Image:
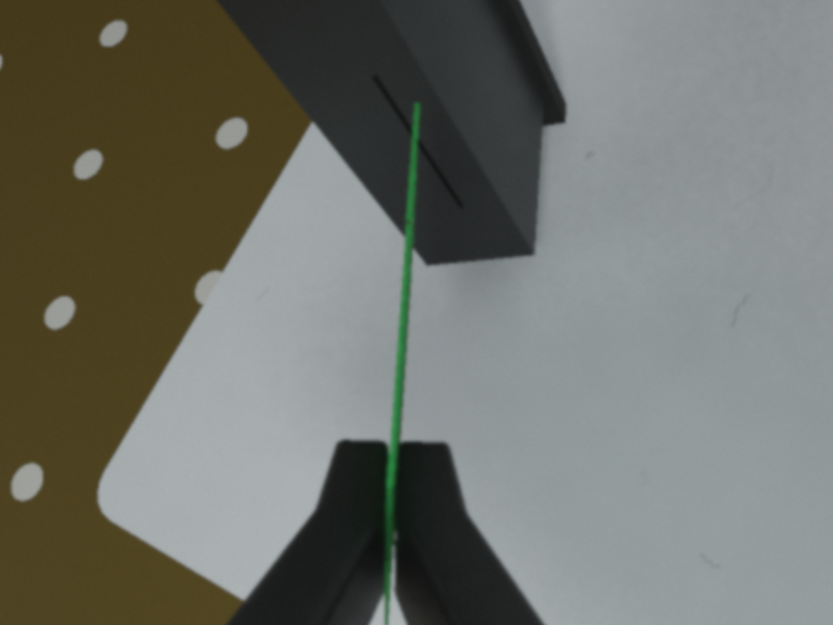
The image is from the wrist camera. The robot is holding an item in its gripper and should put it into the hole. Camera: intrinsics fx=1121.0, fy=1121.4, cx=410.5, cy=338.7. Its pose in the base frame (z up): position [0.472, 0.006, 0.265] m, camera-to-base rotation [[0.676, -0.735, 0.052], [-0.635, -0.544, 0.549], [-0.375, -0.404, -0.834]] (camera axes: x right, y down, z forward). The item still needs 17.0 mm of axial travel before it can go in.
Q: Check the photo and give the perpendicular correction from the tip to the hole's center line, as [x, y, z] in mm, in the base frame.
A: [-1.3, 1.5, -5.7]

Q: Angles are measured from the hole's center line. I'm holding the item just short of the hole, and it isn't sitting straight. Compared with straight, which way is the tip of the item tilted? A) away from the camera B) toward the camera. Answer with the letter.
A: A

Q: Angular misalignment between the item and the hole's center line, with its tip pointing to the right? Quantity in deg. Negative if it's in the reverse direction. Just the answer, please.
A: -2

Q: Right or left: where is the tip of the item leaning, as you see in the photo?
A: left

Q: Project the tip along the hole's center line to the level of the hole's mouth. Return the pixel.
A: (420, 132)

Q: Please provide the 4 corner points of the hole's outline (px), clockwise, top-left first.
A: (373, 79), (378, 78), (463, 204), (458, 205)

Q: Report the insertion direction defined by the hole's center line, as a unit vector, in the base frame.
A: [0.76, 0.65, 0.00]

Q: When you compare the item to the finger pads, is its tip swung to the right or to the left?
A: Right

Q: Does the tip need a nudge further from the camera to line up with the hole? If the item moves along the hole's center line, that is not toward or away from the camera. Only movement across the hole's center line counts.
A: Yes

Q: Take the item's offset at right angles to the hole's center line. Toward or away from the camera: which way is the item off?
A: Toward the camera

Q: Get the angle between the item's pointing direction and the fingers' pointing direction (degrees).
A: 33°

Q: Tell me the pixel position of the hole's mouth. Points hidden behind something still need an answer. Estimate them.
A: (421, 147)

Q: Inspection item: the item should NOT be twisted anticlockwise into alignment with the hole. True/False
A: False
